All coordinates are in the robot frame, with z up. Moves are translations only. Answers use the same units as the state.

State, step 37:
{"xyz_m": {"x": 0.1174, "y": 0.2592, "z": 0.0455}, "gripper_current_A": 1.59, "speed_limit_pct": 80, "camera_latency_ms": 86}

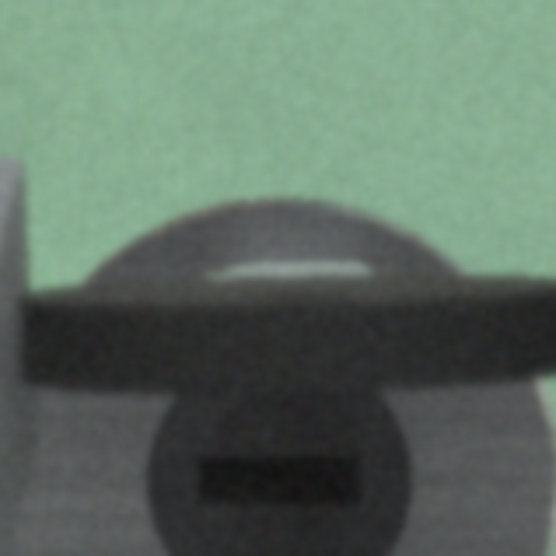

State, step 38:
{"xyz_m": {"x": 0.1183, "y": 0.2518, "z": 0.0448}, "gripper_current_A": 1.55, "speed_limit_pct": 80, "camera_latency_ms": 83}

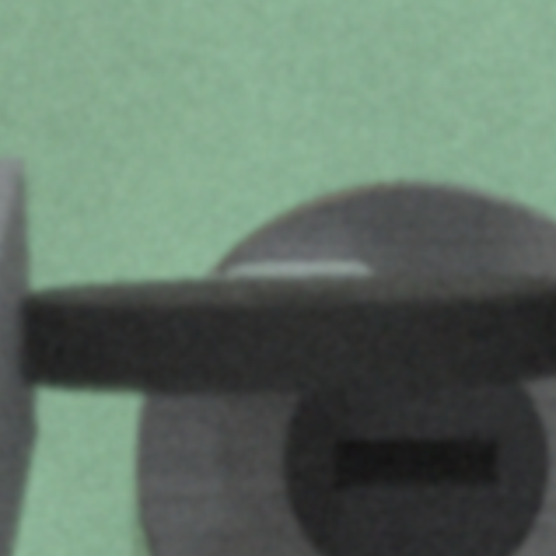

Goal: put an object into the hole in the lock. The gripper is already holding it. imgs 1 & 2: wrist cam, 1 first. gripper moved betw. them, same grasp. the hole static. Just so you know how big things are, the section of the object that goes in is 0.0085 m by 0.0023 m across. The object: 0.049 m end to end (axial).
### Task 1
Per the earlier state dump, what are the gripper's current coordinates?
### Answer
{"x": 0.1183, "y": 0.2518, "z": 0.0448}
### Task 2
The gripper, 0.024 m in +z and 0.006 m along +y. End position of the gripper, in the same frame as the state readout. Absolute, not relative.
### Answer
{"x": 0.1183, "y": 0.2578, "z": 0.0688}
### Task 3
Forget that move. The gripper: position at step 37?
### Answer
{"x": 0.1174, "y": 0.2592, "z": 0.0455}
